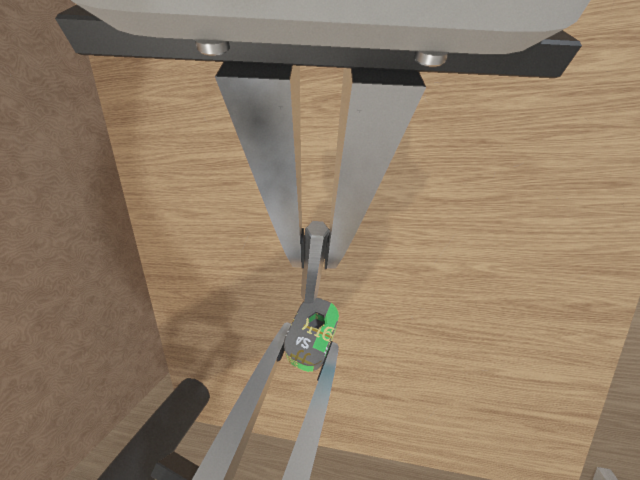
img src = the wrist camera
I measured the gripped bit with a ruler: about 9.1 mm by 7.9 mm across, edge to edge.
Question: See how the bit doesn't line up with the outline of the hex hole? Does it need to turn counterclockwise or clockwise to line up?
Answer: clockwise
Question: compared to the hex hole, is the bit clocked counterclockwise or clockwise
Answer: counterclockwise
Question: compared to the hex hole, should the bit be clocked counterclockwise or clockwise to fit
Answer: clockwise
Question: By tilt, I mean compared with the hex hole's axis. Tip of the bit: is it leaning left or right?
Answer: Left.
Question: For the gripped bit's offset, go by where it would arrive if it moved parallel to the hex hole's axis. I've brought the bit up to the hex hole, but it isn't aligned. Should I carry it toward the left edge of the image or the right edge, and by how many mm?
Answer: The right edge, 5 mm
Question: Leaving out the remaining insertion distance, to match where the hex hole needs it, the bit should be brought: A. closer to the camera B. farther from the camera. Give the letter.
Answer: A
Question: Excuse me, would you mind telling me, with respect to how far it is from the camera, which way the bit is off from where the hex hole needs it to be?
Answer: Too far from the camera
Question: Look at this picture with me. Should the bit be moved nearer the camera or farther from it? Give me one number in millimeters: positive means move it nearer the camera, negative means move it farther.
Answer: +13 mm
